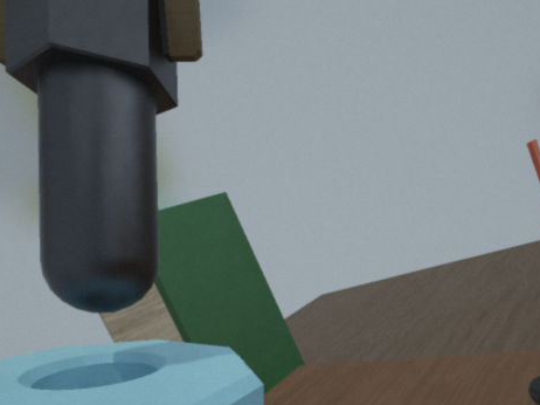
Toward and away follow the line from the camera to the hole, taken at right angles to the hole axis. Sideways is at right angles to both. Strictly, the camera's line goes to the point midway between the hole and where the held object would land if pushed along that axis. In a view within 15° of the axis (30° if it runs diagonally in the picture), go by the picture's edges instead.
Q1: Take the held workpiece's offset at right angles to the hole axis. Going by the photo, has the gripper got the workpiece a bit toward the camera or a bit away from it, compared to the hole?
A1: A bit away from the camera, 3.9 mm.
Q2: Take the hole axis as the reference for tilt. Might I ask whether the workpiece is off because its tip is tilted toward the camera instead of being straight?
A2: Yes
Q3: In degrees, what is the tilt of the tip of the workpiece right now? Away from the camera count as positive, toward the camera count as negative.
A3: -5.8°
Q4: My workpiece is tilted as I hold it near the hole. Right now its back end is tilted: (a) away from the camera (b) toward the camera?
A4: a
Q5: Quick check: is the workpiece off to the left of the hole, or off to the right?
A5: It's off to the right.
